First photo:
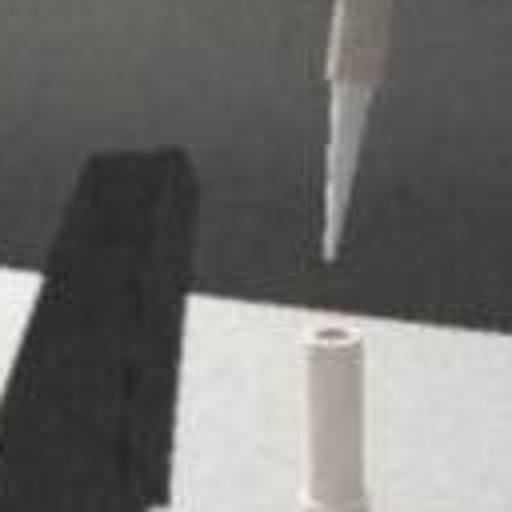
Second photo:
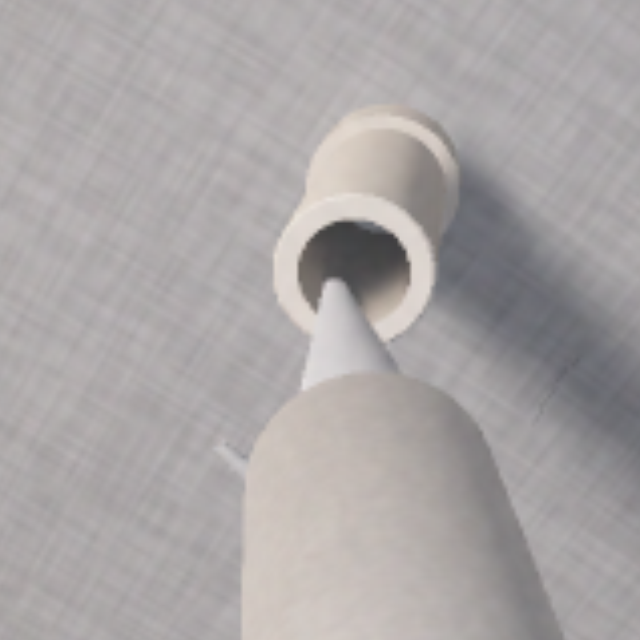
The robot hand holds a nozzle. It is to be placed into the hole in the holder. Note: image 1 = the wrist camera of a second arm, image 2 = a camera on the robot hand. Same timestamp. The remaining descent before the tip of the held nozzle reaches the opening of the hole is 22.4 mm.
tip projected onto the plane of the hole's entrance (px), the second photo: (352,241)
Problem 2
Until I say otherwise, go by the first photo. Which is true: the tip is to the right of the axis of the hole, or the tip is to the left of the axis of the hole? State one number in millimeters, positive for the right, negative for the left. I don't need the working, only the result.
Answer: -1
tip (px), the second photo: (334,290)
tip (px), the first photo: (329,259)
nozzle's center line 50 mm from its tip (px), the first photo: (352,93)
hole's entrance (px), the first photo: (332,334)
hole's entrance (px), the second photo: (354,273)
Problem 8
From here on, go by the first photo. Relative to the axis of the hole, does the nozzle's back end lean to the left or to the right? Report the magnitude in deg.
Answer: right, 7°
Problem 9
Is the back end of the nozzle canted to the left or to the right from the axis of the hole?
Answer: right
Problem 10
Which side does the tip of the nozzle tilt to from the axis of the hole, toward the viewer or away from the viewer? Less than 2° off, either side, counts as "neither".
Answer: neither
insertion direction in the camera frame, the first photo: [-0.02, 0.97, 0.24]
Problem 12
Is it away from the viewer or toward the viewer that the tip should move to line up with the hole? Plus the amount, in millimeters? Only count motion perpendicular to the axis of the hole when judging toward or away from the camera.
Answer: toward, 4 mm
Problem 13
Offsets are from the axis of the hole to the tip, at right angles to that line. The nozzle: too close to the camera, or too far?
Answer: Too far
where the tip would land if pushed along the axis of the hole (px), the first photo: (330,330)
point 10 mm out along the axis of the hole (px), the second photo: (346,295)
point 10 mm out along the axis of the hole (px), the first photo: (332,302)
